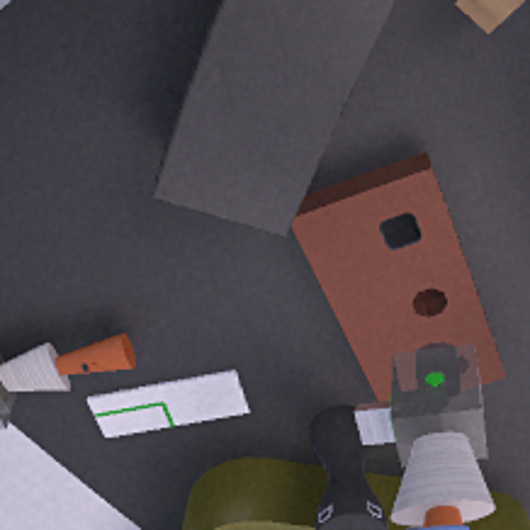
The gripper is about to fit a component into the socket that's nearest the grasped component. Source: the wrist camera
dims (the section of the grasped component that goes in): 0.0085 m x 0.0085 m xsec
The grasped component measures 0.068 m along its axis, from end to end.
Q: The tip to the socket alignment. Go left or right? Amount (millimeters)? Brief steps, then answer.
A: Tip at (437, 351), socket at (400, 231)
Gap along the axis ≈ 51.3 mm
Pushed straight in, it lands at (408, 225)
Its miss has a component of 8.6 px right
Scale that way ≈ 3.93 px/mm
Offset = 8.6 / 3.93 = 2.2 mm
Answer: Left, 2.2 mm
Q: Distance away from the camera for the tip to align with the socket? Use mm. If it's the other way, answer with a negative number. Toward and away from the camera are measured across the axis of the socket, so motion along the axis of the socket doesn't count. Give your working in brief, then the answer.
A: Tip at (437, 351), socket at (400, 231)
Gap along the axis ≈ 51.3 mm
Pushed straight in, it lands at (408, 225)
Its miss has a component of 4.2 px towards the camera
Scale that way ≈ 3.31 px/mm
Offset = 4.2 / 3.31 = 1.3 mm
Answer: 1.3
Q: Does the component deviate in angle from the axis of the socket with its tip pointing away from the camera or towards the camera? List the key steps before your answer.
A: If it were straight, the component would be seen about 40° from end-on
It's seen about 36° from end-on
Its tail end leans 40 - 36 = 4° towards the camera, so its tip points away from the camera
Answer: Away
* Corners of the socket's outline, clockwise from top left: (378, 223), (411, 212), (422, 239), (390, 250)
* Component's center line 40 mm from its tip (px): (441, 488)
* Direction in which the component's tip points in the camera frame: [0.00, -0.66, 0.75]
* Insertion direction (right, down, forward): [-0.12, -0.70, 0.71]
